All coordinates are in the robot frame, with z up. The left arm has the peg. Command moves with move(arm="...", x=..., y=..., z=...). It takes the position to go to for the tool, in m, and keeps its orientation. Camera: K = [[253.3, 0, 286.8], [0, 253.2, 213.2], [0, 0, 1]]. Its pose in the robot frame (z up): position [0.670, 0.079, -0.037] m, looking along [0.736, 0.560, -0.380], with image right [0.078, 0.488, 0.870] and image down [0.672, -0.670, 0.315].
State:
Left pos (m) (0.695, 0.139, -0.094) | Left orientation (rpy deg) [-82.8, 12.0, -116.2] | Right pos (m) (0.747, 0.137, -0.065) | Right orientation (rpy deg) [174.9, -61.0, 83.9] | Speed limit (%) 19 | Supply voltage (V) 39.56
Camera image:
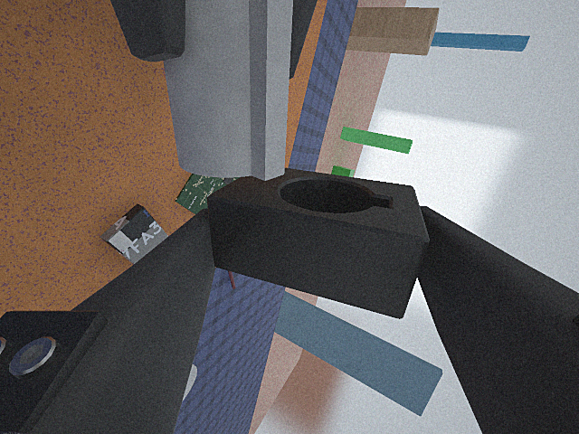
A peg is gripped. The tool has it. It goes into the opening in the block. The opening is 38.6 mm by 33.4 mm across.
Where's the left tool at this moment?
(0.695, 0.139, -0.094)
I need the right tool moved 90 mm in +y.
move(arm="right", x=0.747, y=0.227, z=-0.065)
